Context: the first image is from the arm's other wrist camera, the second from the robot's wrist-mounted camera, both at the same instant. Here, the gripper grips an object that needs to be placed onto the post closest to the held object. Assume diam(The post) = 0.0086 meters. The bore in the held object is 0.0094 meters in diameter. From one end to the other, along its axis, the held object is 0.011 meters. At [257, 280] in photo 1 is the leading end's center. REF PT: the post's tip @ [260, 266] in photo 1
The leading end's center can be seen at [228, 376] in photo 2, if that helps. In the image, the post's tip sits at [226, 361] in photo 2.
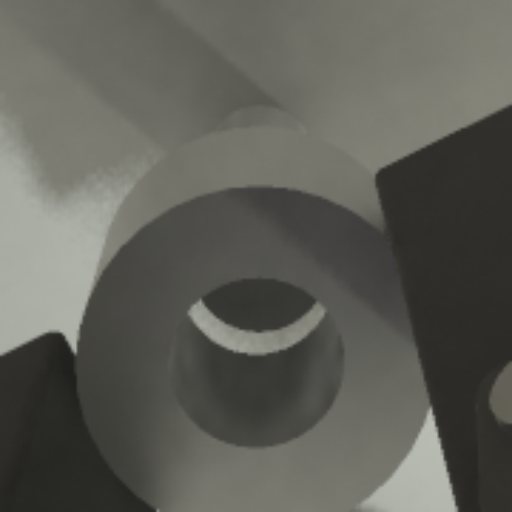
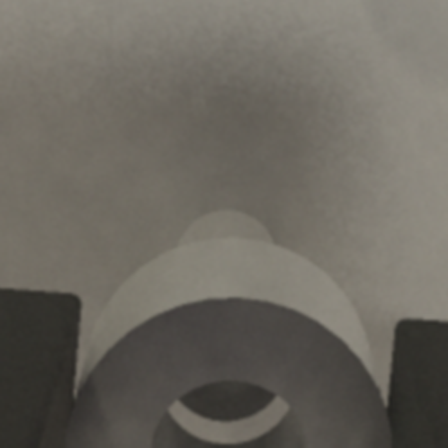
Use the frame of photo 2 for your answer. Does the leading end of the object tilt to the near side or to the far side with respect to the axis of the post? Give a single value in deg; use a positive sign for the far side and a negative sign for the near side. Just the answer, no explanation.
-0.1
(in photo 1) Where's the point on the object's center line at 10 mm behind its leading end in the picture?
[257, 357]
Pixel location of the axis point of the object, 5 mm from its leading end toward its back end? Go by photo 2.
[228, 411]
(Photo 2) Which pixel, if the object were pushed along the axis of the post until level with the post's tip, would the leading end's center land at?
[228, 362]
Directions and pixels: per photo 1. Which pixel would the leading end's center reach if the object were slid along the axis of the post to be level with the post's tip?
[257, 266]
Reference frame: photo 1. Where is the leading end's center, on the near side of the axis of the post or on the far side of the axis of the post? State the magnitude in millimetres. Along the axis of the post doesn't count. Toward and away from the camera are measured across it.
0.0 mm
